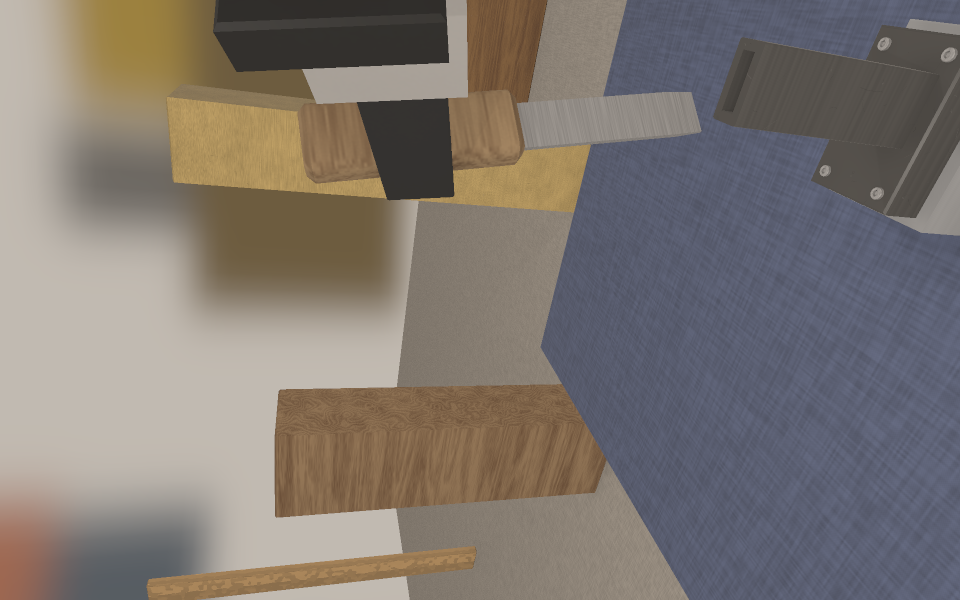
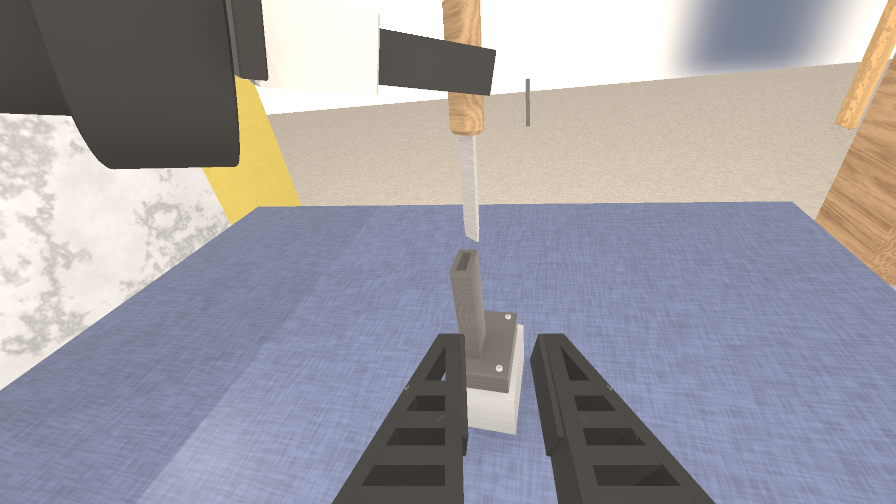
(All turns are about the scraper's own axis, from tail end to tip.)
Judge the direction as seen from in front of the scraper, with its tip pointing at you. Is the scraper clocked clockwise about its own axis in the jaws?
No
